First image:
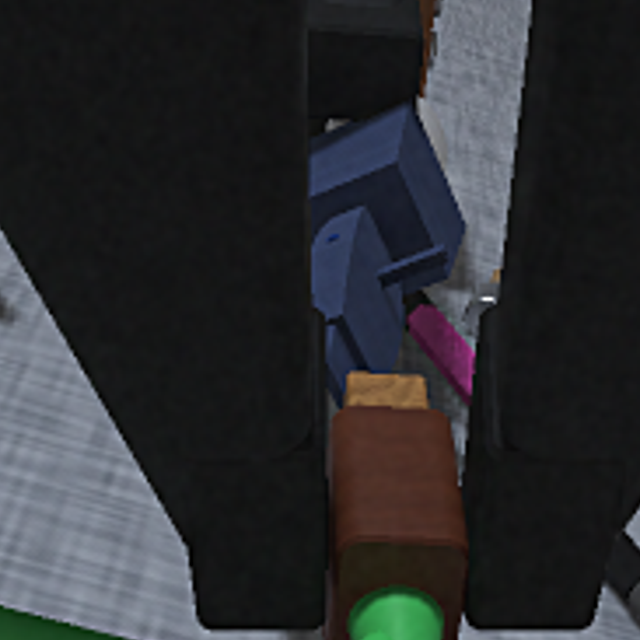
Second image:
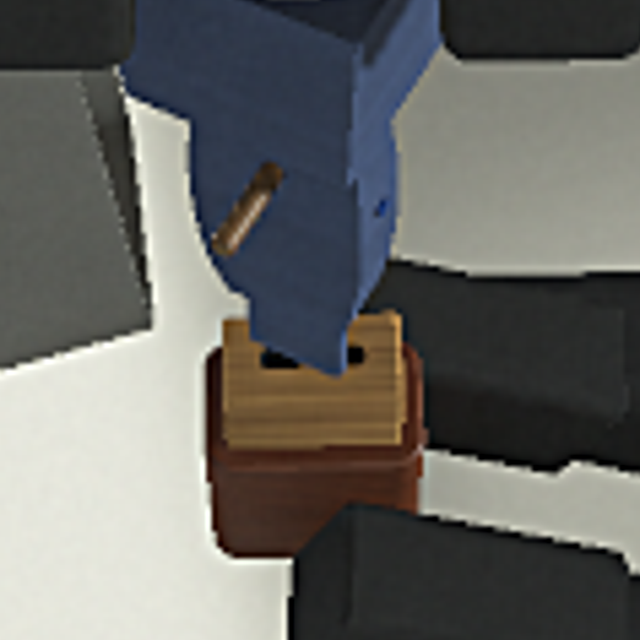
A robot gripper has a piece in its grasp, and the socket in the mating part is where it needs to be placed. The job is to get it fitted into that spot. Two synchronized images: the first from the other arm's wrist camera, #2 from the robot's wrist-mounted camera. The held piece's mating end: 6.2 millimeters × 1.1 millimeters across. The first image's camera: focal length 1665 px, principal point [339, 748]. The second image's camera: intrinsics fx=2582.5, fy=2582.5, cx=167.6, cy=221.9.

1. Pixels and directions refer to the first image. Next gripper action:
Tilt the piece's back end 8° to the left, pivoting on its leading end. Turn it 30° anticlockwise, as seen from its back end. Move the piece 3.2 mm to the right. Then slide it straight in.
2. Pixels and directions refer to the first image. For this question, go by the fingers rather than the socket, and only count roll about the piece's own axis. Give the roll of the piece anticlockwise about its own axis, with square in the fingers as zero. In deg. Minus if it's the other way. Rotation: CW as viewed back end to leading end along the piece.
-30
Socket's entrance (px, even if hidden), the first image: [379, 434]
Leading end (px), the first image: [336, 393]
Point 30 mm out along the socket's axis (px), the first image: [363, 257]
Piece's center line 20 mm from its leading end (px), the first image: [359, 281]
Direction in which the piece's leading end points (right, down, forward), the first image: [-0.10, 0.67, -0.73]
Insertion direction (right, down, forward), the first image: [0.03, 0.68, -0.73]
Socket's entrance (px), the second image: [312, 356]
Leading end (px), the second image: [297, 353]
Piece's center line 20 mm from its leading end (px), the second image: [292, 151]
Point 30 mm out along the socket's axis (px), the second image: [309, 117]
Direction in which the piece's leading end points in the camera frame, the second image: [0.05, 0.57, 0.82]
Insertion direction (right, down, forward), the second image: [0.05, 0.46, 0.89]
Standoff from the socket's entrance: 7.4 mm
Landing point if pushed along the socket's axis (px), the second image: [298, 402]
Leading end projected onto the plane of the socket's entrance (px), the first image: [339, 442]
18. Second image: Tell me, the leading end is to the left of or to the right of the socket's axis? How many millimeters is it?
0.9 mm left
